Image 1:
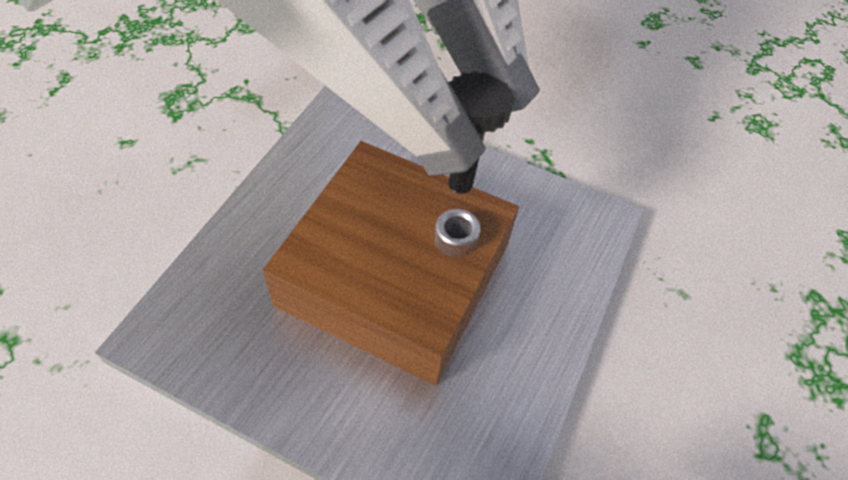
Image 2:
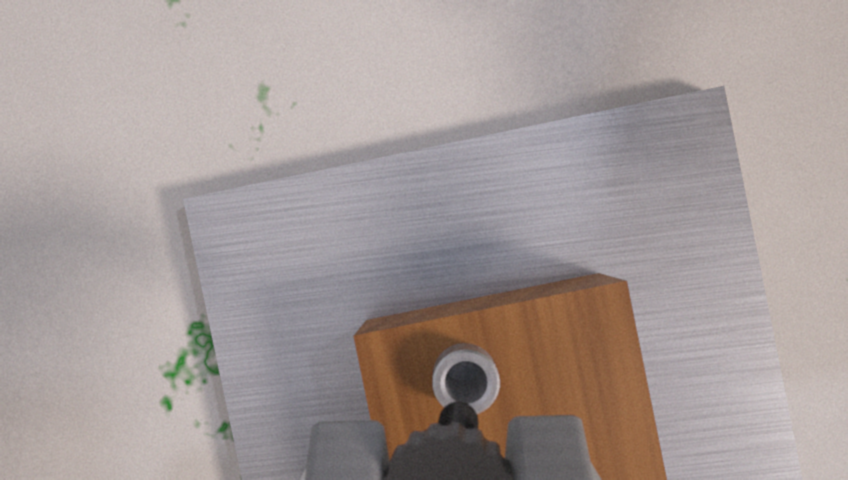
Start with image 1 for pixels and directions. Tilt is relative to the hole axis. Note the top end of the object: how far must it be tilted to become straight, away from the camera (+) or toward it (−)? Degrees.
-3.7°

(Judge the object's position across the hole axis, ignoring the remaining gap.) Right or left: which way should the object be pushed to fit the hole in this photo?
It should be pushed to the right.

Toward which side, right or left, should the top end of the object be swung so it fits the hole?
left

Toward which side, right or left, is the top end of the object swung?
right

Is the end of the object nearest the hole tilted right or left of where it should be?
left

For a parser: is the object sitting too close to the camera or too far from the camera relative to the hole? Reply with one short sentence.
It is too far from the camera.

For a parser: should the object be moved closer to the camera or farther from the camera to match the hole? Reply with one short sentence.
It should be moved closer to the camera.

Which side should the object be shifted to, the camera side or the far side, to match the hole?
The camera side, 3 mm.
